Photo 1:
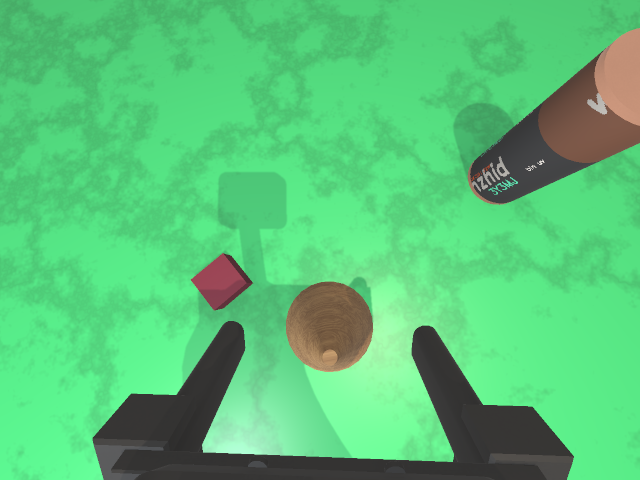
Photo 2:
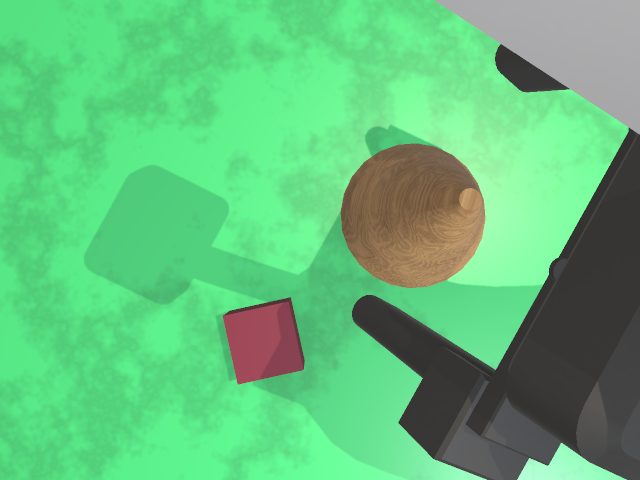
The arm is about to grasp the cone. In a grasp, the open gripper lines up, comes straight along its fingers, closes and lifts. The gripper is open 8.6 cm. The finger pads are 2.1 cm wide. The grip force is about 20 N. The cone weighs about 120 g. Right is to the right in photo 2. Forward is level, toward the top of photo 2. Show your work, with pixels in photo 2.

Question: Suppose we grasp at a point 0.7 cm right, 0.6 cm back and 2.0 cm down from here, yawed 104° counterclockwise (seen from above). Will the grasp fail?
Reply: Open fingertips: [343, 183] and [562, 241]
Their height above the table: 9.0 cm
Way in: clear.
The fingers overlap it by 2.2 cm from their tips.
Width at the pads: 2.1 cm
Once gripped, the pads press on it about 20° from head-on.
Weight: about 120 g
Center of mass: [424, 212]
The pads can hold that.
Answer: No.
